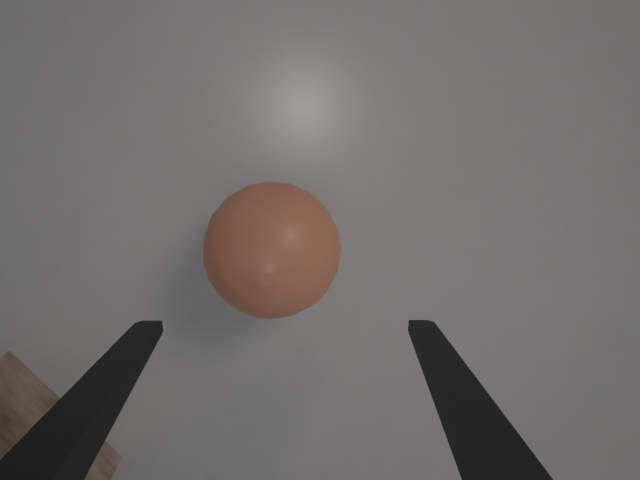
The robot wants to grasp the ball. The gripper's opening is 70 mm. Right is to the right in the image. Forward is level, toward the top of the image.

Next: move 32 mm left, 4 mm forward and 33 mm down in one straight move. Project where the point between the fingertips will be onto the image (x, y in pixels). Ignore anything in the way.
[201, 267]

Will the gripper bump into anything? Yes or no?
Yes
